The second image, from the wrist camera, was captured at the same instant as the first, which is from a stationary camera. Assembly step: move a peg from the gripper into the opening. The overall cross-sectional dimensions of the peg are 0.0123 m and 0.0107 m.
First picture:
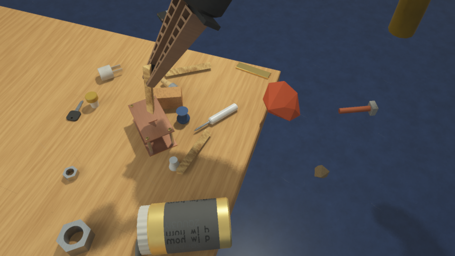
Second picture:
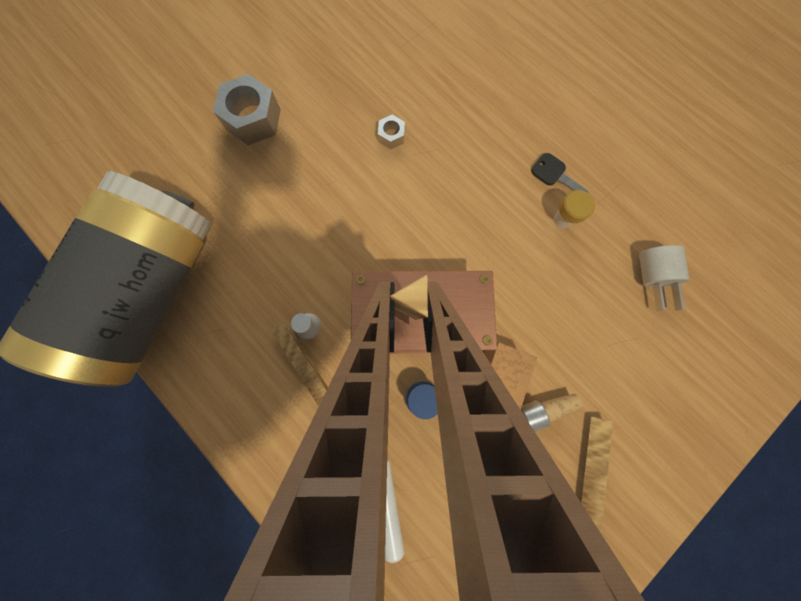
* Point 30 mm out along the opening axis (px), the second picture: (401, 302)
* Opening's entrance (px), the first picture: (153, 123)
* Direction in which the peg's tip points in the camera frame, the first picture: [-0.11, 0.65, 0.75]

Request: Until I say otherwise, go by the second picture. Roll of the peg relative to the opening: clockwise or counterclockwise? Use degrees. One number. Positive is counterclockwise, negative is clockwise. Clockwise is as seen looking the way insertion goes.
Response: 0

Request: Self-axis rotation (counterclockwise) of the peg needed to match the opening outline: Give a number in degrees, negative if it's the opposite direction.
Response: 0
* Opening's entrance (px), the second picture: (401, 311)
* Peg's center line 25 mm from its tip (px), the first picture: (150, 100)

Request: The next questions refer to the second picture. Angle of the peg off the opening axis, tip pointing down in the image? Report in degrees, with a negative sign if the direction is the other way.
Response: -7

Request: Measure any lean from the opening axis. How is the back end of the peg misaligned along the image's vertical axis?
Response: Tilted down
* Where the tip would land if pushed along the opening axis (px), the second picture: (407, 314)
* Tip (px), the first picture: (151, 111)
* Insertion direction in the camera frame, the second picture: [0.00, 0.18, 0.98]
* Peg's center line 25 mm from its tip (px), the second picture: (409, 306)
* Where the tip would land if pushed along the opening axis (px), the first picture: (154, 121)

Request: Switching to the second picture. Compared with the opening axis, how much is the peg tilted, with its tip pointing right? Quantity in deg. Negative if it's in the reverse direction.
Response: 0

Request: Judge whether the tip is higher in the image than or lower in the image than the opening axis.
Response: Lower

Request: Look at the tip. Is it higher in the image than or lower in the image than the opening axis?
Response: Lower

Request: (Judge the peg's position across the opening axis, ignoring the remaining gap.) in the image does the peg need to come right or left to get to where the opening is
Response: left

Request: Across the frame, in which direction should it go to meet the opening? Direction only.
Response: left
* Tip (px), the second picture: (408, 308)
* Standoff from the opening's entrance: 22.9 mm
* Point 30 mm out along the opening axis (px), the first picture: (150, 110)

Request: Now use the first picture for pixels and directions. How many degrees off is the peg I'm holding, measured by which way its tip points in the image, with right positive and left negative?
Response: -7°

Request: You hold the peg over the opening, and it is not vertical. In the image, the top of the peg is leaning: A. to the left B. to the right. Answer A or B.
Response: B

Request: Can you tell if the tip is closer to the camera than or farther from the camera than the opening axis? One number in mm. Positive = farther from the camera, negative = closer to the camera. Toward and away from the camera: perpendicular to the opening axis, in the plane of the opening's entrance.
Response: 3.8

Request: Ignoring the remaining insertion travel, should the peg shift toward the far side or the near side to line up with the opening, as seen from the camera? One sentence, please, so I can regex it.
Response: It should shift toward the near side.

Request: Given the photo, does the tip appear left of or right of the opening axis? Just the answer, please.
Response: Right

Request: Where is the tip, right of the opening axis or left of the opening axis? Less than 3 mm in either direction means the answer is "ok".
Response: ok
